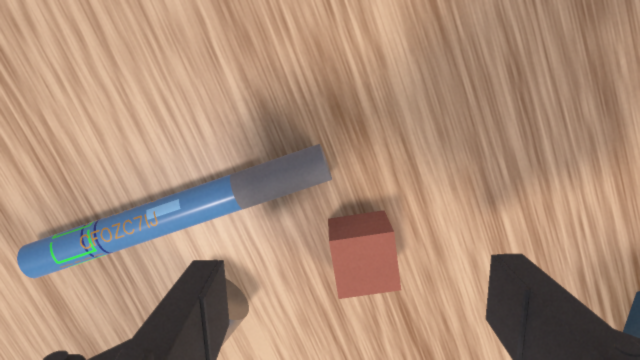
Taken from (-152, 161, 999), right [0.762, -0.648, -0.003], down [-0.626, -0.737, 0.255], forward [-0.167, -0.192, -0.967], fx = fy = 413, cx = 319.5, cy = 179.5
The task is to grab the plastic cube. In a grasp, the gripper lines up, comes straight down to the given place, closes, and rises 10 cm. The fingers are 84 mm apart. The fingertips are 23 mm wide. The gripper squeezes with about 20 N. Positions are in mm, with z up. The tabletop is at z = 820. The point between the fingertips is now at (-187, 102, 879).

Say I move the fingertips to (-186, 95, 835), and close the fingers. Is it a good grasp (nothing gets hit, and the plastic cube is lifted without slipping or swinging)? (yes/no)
yes

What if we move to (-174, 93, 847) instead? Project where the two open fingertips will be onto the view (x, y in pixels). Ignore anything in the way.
(285, 245) and (497, 241)

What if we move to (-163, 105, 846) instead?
(284, 206) and (501, 201)

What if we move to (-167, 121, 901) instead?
(216, 239) and (547, 232)

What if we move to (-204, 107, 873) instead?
(186, 302) and (431, 297)

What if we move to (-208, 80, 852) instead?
(242, 323) and (450, 319)

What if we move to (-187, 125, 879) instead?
(176, 241) and (445, 236)

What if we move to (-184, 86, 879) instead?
(267, 319) and (523, 314)

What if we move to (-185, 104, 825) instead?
(254, 222) and (442, 218)
